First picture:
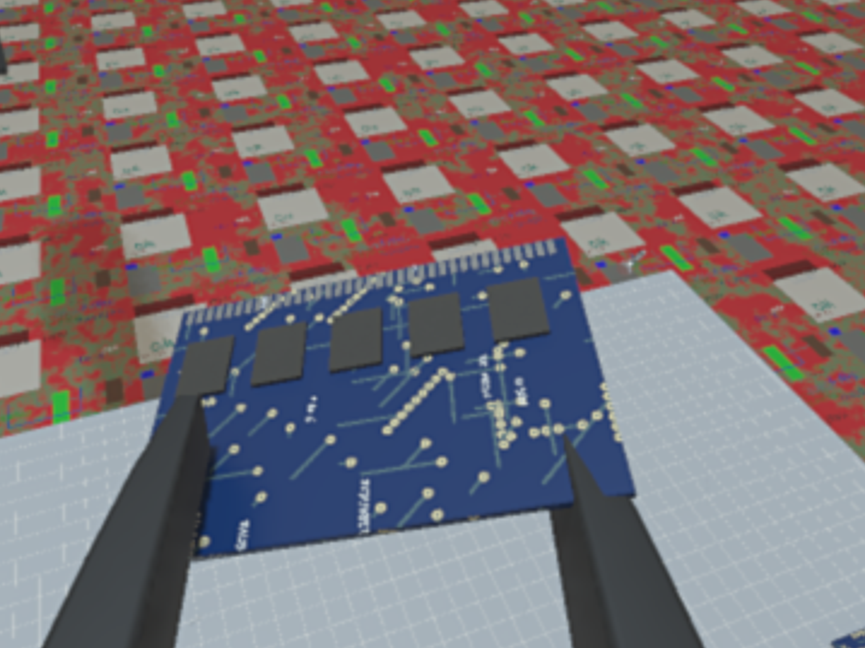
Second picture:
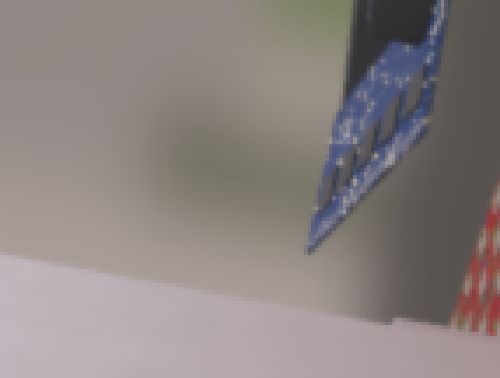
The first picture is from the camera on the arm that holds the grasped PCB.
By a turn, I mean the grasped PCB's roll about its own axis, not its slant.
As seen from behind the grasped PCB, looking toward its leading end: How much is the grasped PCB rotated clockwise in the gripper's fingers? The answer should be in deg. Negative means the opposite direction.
-16
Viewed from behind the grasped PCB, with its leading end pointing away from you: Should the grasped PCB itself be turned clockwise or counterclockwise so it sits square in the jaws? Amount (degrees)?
Clockwise, 16°
